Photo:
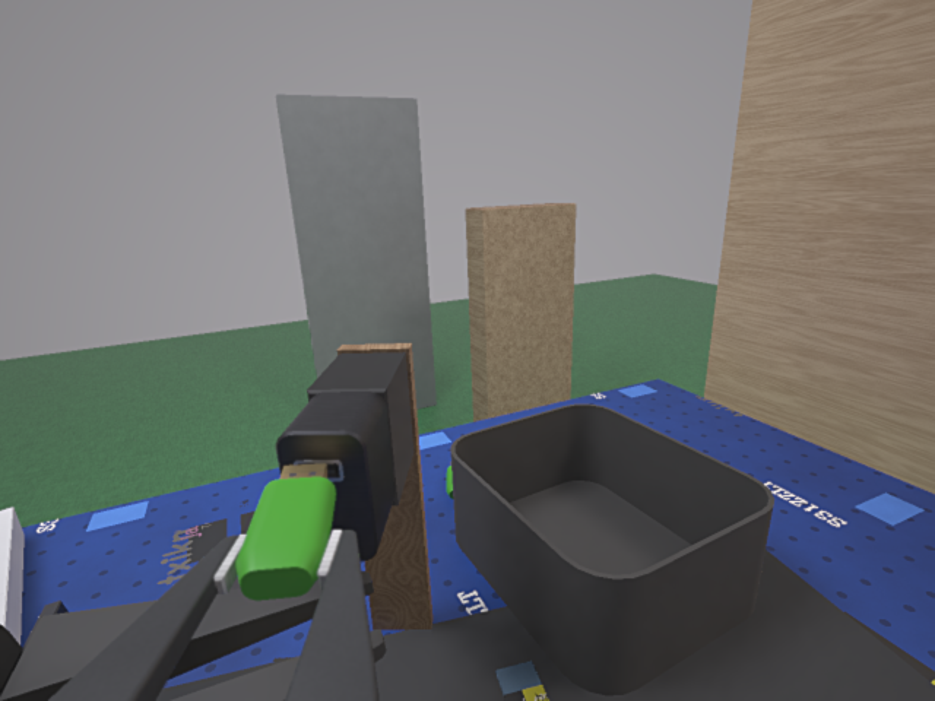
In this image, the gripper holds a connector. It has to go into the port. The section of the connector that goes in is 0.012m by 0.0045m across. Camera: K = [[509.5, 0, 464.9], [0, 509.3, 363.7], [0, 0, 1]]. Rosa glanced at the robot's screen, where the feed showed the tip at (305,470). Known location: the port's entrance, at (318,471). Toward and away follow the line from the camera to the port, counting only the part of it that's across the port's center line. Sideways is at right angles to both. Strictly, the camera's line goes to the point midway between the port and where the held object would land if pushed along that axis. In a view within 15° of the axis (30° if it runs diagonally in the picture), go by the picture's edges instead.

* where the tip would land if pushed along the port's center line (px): (310,463)
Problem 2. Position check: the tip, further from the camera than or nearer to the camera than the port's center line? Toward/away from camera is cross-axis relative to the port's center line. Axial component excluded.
nearer
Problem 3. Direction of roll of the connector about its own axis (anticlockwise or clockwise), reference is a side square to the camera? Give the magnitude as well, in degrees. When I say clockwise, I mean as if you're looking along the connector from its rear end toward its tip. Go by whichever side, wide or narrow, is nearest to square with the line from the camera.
17° anticlockwise
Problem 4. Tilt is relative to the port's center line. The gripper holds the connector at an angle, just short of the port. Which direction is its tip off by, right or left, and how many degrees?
Left, 10 degrees
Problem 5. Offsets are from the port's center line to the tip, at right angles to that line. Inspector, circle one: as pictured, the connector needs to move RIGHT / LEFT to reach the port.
Right
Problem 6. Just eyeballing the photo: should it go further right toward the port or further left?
It should go further right.
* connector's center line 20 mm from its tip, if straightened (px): (279,511)
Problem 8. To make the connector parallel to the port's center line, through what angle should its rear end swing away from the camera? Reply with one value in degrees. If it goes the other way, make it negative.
7
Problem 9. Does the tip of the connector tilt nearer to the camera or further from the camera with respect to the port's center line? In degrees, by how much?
7° further
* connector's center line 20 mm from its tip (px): (295,510)
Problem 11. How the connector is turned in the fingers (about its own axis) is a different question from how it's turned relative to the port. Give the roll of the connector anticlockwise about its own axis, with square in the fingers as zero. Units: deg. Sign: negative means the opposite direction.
-4
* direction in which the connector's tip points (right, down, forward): [-0.16, -0.32, 0.93]
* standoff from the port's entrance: 4.1 mm
